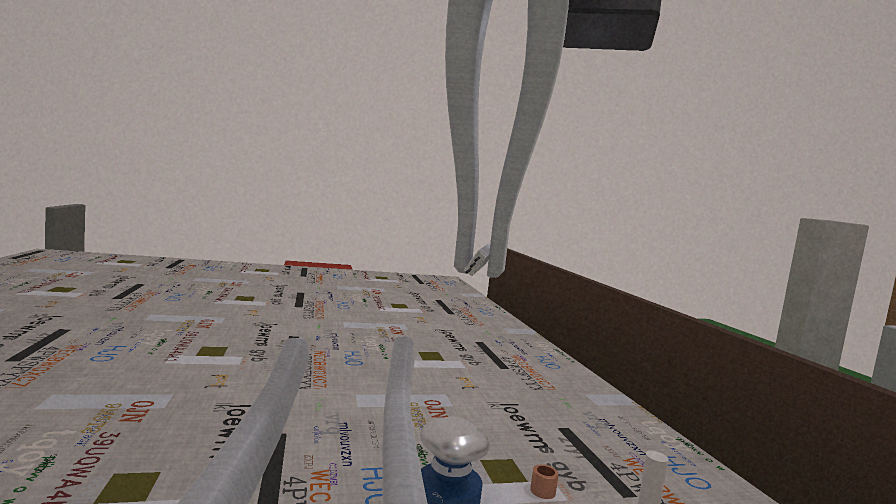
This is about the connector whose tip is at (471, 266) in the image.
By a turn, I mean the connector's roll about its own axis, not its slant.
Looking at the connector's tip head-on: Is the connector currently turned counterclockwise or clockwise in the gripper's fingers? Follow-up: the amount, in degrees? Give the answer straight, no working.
30° clockwise
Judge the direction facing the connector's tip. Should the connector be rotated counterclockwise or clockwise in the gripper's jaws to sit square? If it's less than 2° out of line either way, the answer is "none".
Counterclockwise
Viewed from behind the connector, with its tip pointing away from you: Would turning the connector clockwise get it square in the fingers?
Yes
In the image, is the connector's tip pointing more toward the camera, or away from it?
Toward
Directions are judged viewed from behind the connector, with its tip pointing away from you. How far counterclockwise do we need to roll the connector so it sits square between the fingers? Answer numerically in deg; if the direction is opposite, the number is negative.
-30
